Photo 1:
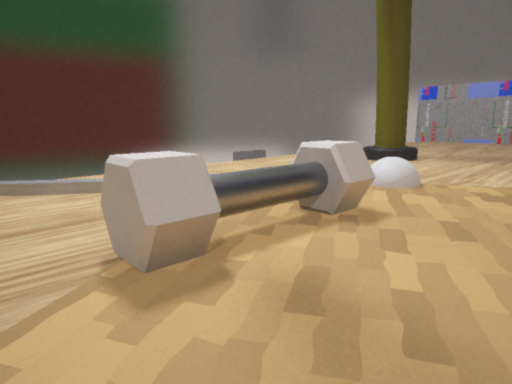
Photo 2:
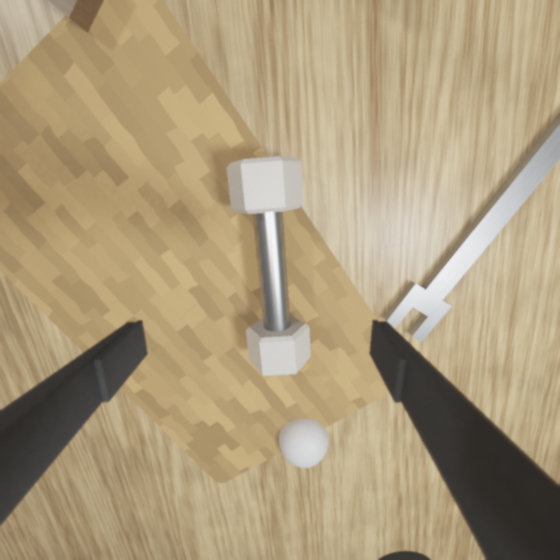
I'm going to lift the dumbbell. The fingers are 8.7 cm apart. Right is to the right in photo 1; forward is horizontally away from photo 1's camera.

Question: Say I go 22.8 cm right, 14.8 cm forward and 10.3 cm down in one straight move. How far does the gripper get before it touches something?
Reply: All the way
